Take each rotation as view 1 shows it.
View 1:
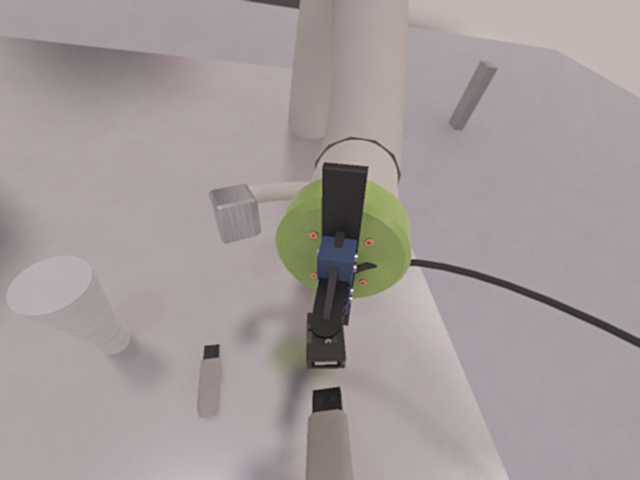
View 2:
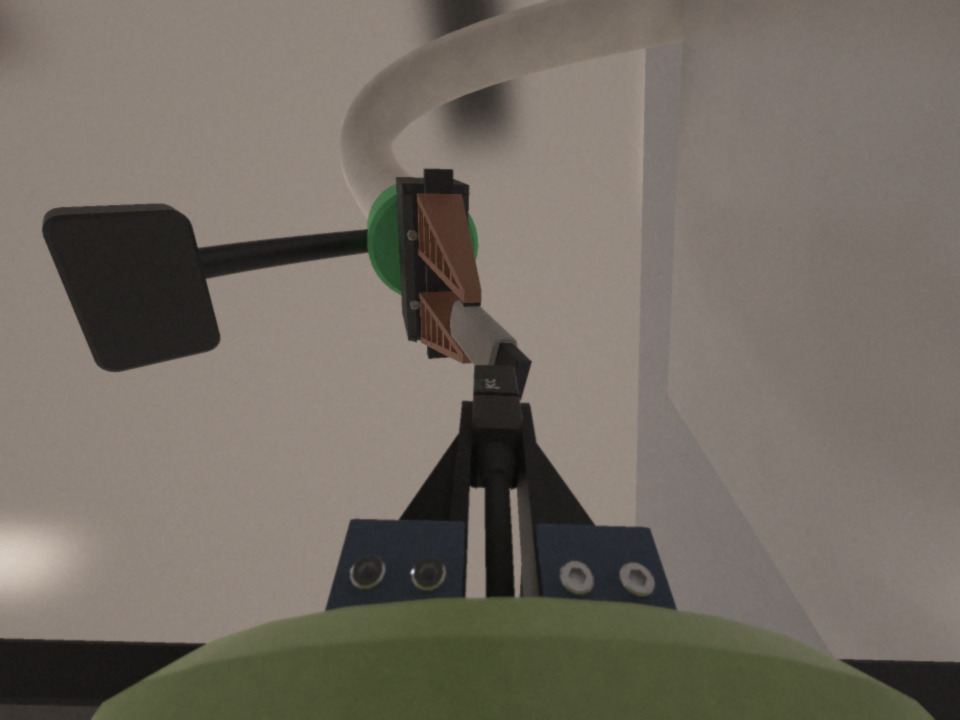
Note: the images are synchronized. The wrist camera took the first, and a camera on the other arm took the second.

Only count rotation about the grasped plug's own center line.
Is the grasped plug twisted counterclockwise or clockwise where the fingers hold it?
Counterclockwise
